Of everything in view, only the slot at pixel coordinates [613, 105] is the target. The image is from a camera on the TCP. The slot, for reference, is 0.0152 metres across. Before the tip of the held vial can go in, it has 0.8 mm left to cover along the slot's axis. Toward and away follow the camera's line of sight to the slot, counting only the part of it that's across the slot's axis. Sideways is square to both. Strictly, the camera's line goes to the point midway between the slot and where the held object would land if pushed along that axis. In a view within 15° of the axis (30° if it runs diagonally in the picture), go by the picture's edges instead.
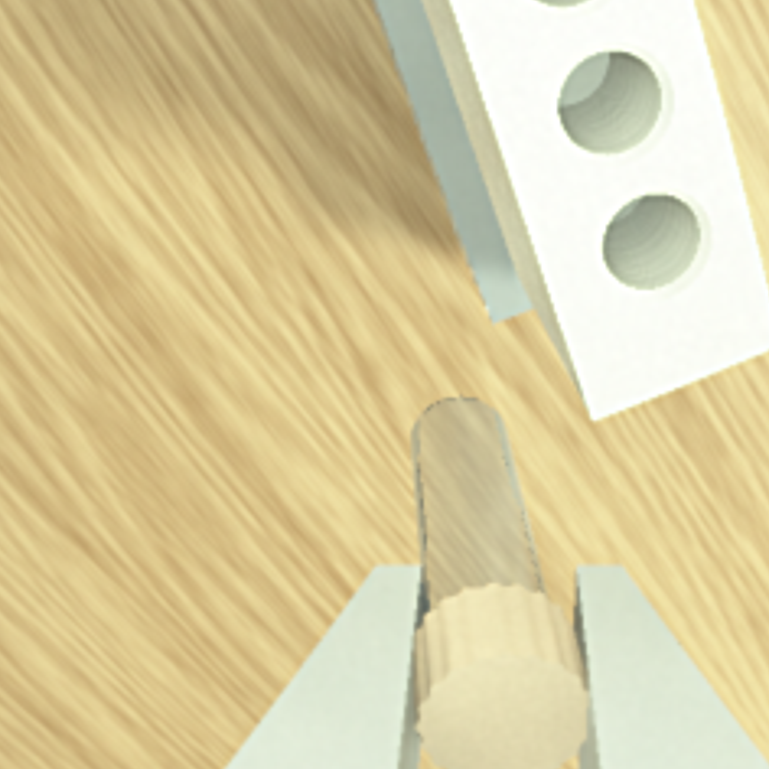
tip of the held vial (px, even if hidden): [458, 437]
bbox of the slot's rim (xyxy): [559, 52, 664, 158]
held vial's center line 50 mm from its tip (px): [491, 635]
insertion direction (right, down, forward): [-0.19, -0.28, 0.94]
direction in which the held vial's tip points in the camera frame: [-0.10, -0.23, 0.97]
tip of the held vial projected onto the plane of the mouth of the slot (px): [457, 434]

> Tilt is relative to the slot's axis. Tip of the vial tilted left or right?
Right

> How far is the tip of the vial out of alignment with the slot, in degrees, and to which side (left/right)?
3 degrees, right

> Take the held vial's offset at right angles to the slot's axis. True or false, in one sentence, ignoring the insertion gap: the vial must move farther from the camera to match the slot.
False, it must not move farther from the camera.

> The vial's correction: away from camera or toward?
Toward the camera.

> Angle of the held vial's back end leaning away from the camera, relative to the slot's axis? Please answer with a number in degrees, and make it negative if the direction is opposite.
-5

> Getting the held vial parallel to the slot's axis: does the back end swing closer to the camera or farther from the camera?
farther
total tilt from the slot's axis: 6 degrees
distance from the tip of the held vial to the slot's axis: 54.4 mm
